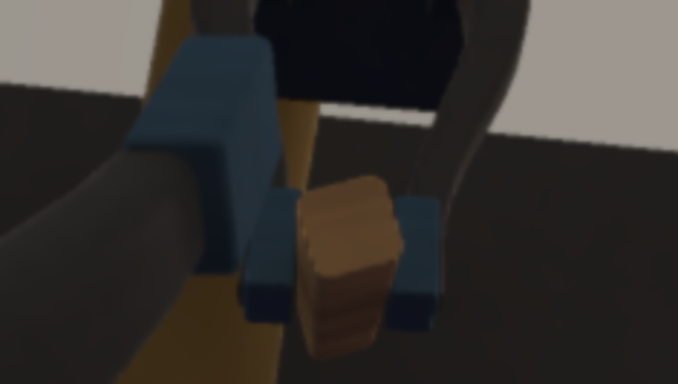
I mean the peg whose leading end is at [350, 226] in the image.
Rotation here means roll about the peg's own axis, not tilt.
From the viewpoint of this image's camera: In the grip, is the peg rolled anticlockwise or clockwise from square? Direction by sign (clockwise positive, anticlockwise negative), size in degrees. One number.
-19
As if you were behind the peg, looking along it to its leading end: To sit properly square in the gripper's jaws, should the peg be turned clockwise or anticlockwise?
Anticlockwise
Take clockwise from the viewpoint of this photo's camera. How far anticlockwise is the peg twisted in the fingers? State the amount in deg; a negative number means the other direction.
19
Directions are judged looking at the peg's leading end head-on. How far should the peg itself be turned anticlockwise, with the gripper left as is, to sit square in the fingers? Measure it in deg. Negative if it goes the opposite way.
-19
